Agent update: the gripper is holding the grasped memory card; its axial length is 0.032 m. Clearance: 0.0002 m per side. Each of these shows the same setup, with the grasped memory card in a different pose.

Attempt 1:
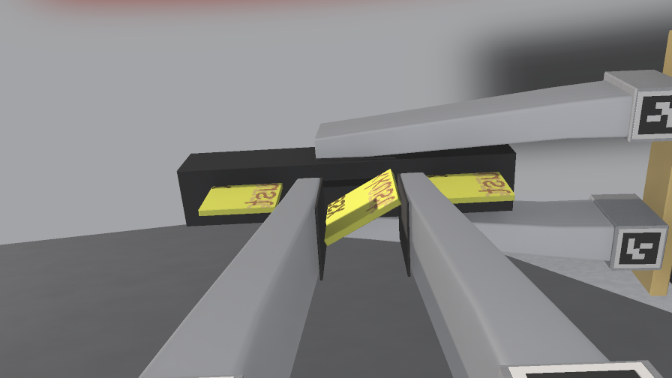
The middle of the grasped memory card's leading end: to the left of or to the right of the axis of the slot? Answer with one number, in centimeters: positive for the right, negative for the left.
0.2

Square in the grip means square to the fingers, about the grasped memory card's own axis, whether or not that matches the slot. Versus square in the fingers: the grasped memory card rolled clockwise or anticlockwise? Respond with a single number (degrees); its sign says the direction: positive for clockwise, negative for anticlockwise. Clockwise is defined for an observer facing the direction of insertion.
-28

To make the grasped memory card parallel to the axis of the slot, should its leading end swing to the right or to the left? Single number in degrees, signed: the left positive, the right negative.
0

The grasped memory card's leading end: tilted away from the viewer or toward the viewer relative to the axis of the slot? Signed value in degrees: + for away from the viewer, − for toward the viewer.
6

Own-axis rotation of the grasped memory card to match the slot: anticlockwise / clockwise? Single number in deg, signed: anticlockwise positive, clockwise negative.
-28

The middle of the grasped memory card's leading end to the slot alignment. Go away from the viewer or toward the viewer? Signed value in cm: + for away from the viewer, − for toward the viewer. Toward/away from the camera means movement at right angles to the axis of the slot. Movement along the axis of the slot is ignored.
0.0
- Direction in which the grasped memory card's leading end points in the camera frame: [0.03, -0.29, 0.96]

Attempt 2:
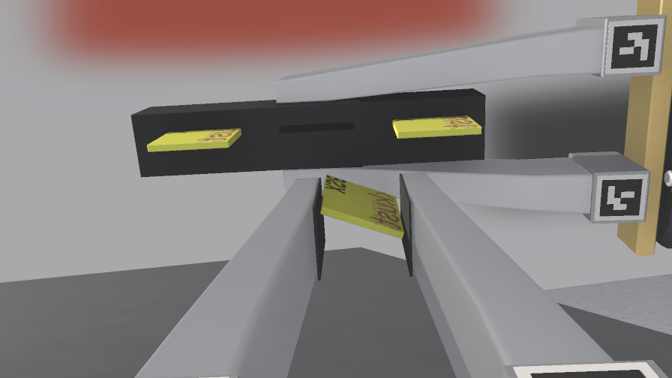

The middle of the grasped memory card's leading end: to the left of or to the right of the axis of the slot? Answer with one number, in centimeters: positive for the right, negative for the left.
1.4

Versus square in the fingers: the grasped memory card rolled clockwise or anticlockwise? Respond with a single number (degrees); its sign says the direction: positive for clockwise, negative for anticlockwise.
21

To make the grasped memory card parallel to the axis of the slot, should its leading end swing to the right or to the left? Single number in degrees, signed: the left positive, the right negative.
0

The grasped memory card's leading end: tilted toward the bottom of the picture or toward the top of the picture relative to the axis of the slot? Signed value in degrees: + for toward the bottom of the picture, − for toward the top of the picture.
-1

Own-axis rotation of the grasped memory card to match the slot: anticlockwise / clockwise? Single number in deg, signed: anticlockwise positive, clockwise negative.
21

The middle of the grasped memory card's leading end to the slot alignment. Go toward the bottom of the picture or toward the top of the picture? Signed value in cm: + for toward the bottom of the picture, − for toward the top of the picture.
-2.0
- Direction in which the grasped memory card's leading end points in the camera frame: [0.02, -0.30, 0.95]

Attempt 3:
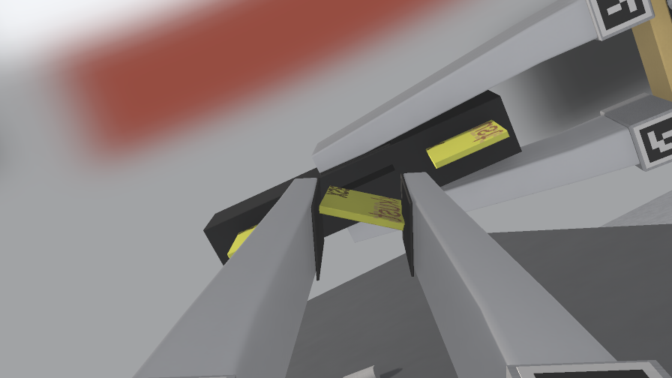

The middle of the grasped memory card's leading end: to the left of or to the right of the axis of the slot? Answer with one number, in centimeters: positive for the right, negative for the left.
0.1

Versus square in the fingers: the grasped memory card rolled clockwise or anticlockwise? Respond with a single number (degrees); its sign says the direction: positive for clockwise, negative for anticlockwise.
14

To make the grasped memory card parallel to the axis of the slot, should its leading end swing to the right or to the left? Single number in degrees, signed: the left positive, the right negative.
3

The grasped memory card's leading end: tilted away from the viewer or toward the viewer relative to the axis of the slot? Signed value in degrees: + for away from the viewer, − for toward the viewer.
6

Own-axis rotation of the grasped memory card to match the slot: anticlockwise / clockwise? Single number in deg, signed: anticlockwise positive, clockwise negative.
36

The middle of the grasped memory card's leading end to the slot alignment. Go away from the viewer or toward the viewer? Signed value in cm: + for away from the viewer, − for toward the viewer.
-0.2
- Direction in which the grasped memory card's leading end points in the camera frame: [0.08, -0.18, 0.98]

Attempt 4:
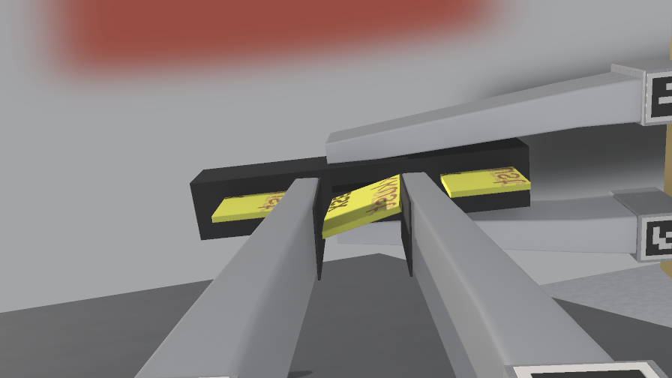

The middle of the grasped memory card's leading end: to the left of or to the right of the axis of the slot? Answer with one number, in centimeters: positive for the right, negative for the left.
0.0

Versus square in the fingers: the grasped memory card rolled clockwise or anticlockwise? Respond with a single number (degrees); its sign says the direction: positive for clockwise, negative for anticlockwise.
-19

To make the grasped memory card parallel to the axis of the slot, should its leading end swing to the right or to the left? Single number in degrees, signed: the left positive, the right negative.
5

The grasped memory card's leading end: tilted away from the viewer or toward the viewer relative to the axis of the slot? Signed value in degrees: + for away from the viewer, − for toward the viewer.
0

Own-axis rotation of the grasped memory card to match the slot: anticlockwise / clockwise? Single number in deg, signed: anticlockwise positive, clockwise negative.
-16

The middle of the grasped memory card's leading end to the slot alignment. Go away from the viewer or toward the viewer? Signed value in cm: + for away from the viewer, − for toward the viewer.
0.0
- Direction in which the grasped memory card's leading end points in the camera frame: [0.12, -0.29, 0.95]

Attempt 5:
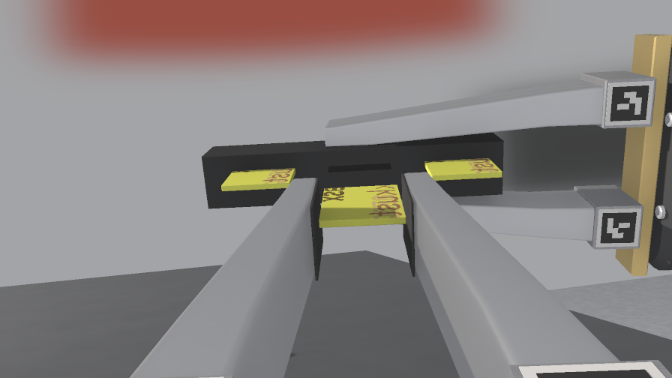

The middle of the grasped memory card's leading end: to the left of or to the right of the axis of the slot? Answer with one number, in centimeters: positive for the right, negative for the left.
0.0

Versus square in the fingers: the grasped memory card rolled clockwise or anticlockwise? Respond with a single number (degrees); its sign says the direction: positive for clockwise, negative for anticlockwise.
0

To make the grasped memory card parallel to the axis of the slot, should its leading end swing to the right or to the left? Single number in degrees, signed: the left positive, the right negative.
0

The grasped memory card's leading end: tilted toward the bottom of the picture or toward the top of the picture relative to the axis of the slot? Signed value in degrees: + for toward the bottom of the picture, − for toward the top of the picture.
0

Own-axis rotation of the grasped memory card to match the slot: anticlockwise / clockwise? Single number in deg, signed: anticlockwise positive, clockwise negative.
0

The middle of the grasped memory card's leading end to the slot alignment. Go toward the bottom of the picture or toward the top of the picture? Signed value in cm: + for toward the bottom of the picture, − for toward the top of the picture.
0.0
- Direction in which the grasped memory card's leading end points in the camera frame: [0.03, -0.29, 0.96]

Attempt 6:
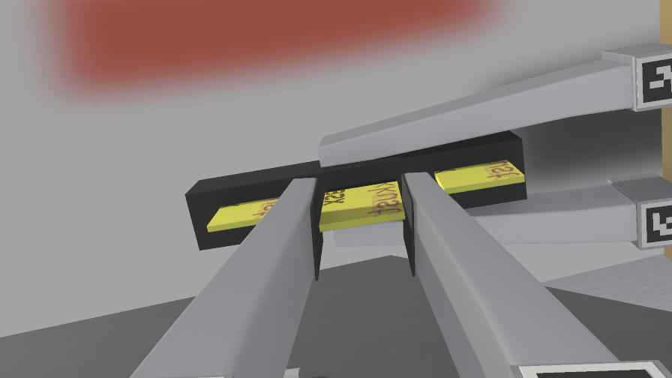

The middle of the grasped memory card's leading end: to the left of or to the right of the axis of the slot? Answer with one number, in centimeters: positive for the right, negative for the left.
0.0

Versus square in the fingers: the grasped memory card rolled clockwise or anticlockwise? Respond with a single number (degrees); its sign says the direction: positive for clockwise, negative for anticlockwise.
-7

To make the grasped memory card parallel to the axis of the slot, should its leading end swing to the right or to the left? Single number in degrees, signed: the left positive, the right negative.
1

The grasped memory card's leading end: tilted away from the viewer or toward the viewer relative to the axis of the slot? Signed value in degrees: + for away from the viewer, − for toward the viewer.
0

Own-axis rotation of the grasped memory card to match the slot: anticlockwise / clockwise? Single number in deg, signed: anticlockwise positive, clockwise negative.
0

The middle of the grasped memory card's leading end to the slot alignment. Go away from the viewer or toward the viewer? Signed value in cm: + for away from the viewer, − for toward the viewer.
0.0
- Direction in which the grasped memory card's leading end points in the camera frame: [0.04, -0.28, 0.96]
